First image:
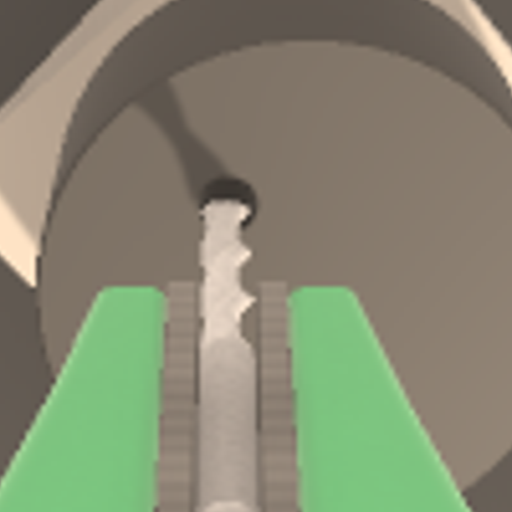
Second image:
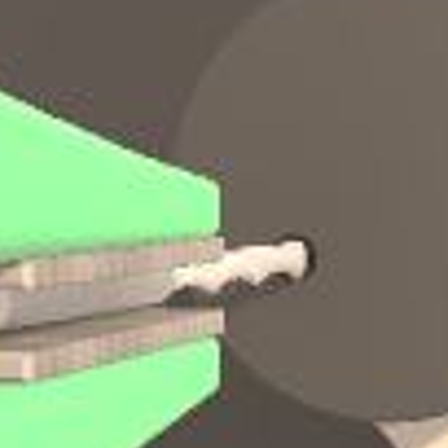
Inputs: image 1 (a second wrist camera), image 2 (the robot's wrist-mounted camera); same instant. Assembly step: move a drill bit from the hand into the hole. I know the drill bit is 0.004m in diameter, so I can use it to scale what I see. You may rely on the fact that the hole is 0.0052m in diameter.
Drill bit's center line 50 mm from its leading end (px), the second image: [42, 296]
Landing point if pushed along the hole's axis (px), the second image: [298, 259]
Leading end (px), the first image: [226, 210]
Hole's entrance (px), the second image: [293, 258]
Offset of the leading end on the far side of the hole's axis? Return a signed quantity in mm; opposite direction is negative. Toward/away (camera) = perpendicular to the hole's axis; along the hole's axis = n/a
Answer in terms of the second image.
0
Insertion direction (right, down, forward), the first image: [-0.03, -0.50, 0.87]
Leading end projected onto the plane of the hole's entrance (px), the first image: [226, 210]
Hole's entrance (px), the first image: [228, 204]
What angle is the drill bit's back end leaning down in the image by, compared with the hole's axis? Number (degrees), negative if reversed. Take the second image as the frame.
0
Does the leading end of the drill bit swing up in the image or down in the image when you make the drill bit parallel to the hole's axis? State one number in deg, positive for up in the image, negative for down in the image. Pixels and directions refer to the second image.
0
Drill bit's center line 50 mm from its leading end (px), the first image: [227, 473]
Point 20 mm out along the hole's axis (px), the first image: [228, 291]
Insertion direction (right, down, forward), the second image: [0.24, 0.00, 0.97]
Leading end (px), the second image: [297, 259]
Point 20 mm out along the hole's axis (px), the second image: [210, 270]
